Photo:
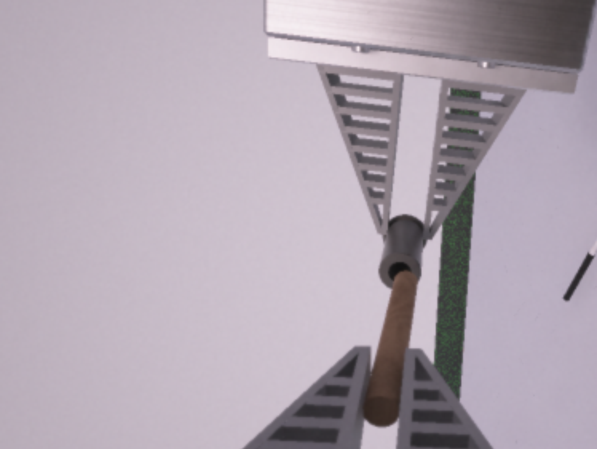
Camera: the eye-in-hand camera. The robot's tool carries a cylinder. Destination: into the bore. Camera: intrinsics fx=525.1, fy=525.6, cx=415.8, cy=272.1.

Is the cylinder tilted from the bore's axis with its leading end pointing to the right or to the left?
Right
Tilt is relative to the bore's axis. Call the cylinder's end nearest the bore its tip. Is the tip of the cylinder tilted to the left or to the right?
The tip is tilted to the right.
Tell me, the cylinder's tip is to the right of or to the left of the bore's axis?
Right
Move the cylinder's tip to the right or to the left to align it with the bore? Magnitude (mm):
Left, 2.1 mm
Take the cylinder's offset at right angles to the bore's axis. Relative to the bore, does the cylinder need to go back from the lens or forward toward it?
Back from the lens, 3.0 mm.
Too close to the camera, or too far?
Too close.
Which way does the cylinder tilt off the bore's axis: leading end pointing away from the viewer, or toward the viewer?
Away
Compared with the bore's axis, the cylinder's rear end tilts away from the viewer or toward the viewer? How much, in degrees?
Toward, 2.5°
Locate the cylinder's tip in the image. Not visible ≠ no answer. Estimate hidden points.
[406, 282]
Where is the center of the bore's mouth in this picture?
[399, 272]
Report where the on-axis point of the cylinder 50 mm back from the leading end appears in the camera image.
[385, 387]
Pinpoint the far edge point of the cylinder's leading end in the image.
[404, 292]
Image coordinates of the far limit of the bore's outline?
[398, 283]
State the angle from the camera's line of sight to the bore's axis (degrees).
25.3°
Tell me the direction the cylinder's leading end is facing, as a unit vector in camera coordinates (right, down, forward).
[0.06, -0.38, 0.92]
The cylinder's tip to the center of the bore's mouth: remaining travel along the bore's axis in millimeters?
12.1 mm
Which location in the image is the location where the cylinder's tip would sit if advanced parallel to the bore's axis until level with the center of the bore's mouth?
[408, 264]
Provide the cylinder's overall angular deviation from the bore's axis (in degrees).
3.1°
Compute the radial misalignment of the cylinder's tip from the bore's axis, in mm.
3.7 mm
